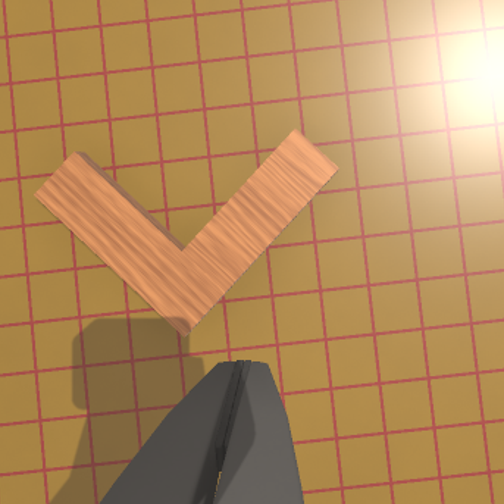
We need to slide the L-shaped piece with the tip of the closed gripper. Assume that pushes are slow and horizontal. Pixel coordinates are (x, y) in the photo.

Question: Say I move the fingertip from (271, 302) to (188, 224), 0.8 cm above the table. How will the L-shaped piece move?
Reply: It slides along with almost no turn.
